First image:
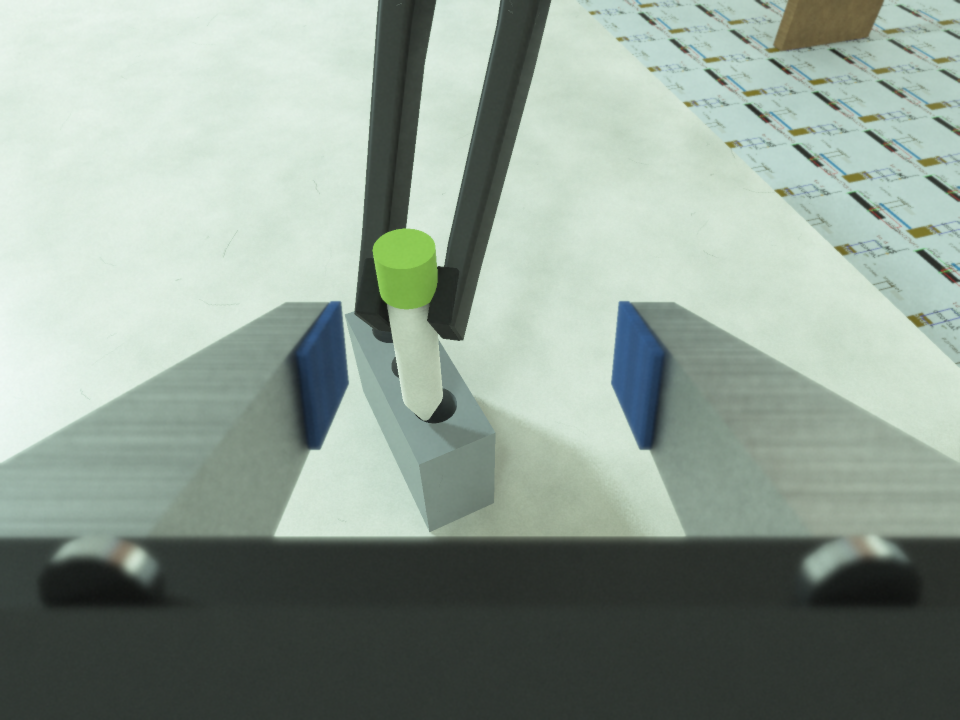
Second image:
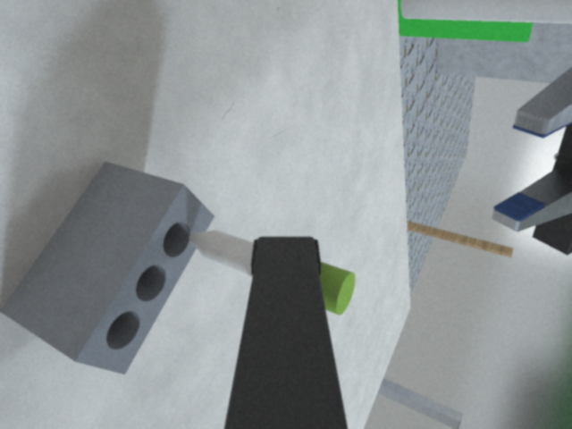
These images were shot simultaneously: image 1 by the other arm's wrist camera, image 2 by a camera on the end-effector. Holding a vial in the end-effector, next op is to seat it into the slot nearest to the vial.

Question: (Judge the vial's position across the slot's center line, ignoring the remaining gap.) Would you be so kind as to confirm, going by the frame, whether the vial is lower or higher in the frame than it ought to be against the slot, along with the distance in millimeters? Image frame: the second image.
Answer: Higher, 3.0 mm
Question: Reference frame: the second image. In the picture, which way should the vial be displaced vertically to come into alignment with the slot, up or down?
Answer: Down
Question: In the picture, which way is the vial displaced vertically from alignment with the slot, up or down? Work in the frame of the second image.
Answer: Up
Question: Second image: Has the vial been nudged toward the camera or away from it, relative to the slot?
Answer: Away from it
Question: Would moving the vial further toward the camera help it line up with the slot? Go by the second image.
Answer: Yes
